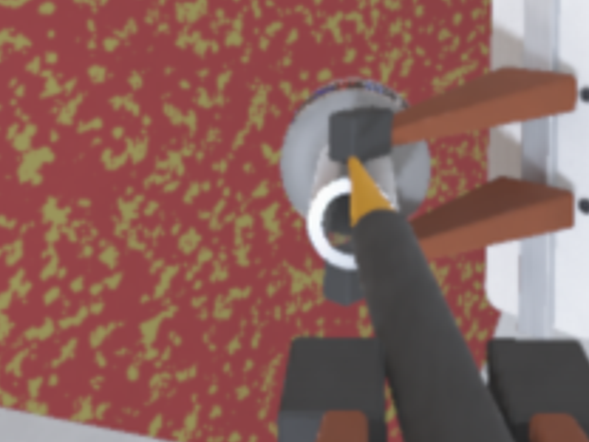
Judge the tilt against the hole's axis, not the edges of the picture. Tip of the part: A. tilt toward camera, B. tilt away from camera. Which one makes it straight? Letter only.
B

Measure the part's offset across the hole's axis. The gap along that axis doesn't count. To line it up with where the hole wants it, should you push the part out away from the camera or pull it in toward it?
Push out

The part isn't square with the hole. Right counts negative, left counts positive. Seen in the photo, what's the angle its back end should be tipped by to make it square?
7°

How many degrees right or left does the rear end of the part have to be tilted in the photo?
7° left.
